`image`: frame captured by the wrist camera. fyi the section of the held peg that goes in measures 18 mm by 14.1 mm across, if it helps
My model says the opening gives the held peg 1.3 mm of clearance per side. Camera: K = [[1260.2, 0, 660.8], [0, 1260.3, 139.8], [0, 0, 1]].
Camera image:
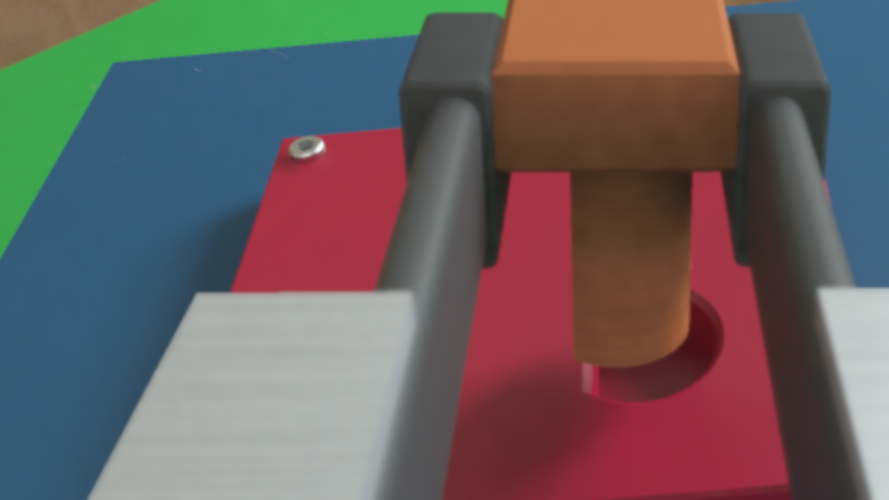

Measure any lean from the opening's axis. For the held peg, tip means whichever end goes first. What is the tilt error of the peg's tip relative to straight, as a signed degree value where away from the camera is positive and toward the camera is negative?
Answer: -9°

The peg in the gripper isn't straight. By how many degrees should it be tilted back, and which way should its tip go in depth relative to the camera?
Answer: 9°, tip away from the camera

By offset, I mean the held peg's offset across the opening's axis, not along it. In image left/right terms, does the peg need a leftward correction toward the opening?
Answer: No

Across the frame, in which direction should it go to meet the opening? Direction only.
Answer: right

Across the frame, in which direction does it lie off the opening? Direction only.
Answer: left

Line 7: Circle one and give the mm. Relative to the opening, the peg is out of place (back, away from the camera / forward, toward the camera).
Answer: Forward, toward the camera, 5 mm

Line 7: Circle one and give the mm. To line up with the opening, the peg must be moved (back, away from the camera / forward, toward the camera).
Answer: Back, away from the camera, 5 mm

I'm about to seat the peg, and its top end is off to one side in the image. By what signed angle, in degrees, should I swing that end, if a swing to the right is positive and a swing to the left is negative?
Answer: -7°
